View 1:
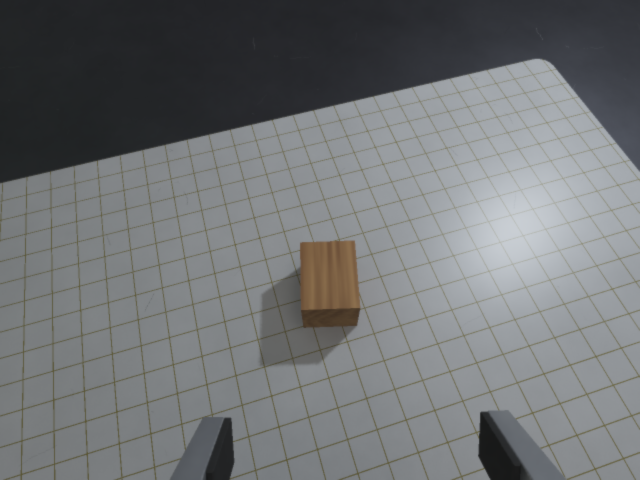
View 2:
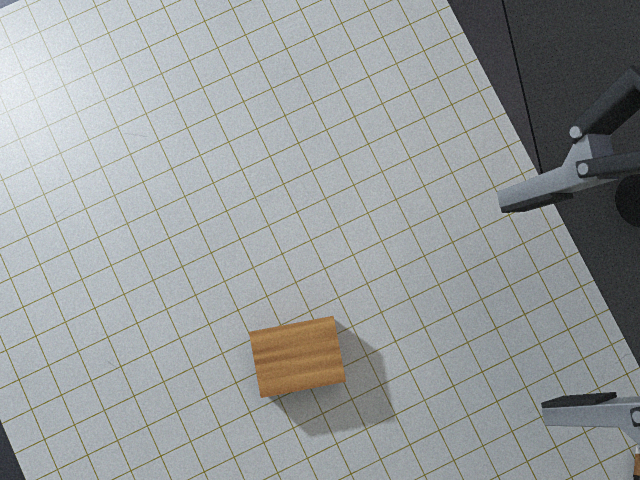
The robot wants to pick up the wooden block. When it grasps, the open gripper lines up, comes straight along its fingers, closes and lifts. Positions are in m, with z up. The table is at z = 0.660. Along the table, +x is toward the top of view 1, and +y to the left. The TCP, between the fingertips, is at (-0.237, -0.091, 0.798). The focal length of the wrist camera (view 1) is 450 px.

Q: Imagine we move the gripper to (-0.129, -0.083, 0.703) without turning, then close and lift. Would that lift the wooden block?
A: No

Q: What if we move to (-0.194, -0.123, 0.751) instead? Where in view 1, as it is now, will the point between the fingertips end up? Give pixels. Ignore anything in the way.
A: (416, 346)

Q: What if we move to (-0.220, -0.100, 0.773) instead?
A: (374, 395)

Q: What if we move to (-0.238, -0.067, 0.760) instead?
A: (293, 447)
